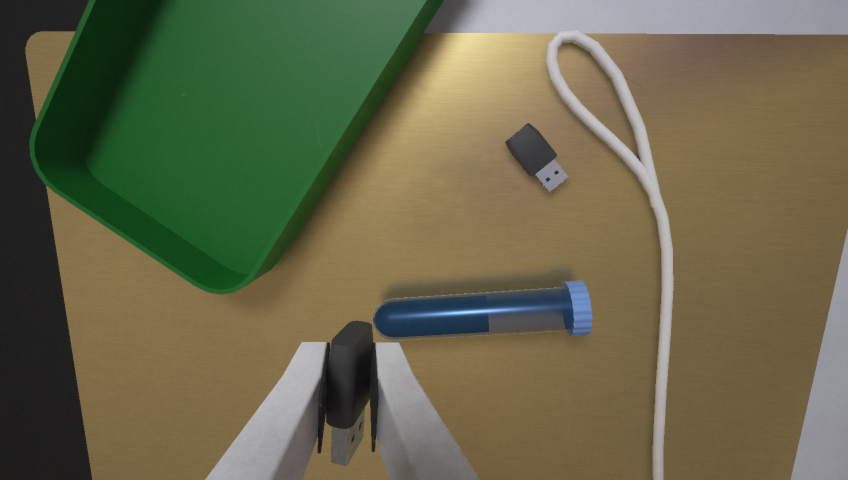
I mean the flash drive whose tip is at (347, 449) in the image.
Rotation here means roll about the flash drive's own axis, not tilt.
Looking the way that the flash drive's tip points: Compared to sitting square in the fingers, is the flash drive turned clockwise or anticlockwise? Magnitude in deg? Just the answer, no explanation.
clockwise, 21°
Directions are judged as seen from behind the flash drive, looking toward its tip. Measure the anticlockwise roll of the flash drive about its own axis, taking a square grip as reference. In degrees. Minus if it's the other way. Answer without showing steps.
-21
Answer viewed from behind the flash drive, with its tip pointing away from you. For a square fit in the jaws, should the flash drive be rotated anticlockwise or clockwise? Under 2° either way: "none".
anticlockwise
